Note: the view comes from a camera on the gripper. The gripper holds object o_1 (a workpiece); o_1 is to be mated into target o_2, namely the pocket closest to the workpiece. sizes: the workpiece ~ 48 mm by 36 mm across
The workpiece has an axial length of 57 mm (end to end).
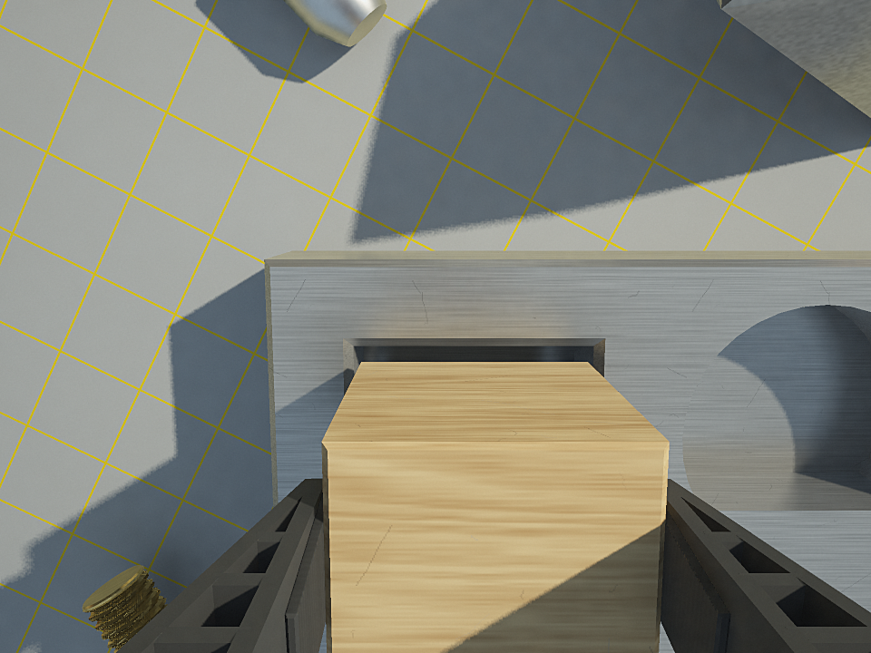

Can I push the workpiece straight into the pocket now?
Yes. It's lined up and straight, so push it straight in.
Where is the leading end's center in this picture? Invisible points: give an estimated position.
[473, 442]
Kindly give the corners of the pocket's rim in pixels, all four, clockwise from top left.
[352, 347], [595, 347], [589, 524], [355, 524]
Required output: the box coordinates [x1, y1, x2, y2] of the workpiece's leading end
[366, 365, 582, 517]
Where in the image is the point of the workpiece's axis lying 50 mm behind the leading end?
[490, 544]
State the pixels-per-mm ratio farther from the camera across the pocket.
4.4
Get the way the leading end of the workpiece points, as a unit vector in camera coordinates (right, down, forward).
[0.00, -0.15, 0.99]
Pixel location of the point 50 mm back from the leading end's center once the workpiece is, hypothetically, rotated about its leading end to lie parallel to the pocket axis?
[490, 546]
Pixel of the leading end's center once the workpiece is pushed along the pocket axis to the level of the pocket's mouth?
[473, 440]
